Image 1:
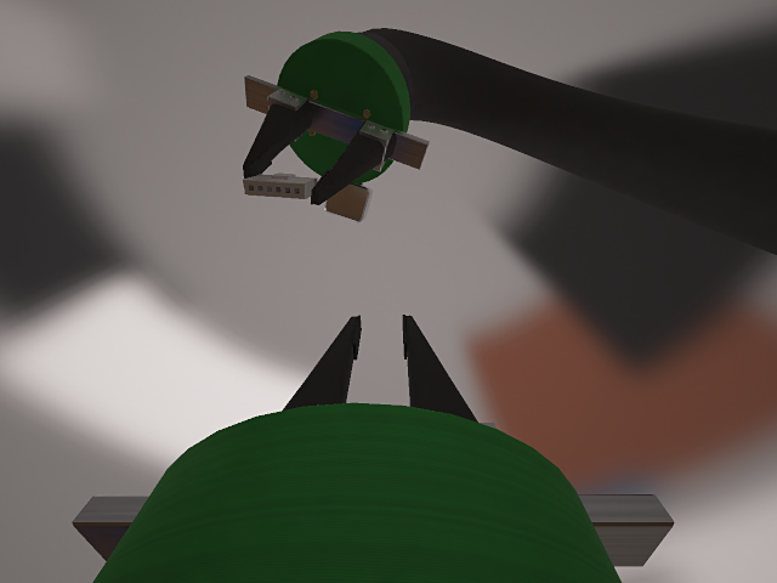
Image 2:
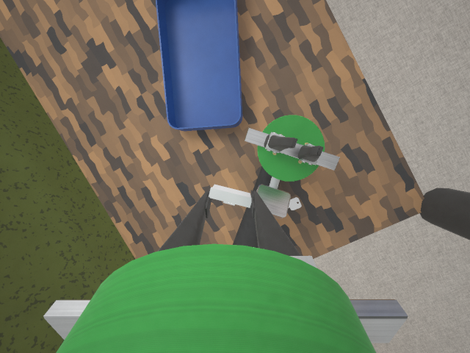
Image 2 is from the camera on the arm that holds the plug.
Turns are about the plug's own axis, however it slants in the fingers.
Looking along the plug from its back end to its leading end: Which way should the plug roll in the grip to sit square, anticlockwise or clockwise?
Anticlockwise

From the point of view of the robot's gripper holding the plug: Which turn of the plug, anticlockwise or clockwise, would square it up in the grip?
Anticlockwise

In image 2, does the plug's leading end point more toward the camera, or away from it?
Away

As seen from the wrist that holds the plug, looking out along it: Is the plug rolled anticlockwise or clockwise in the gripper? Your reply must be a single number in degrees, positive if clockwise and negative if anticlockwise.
15

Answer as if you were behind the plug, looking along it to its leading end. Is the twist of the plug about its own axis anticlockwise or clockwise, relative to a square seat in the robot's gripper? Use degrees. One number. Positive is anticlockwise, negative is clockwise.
-15
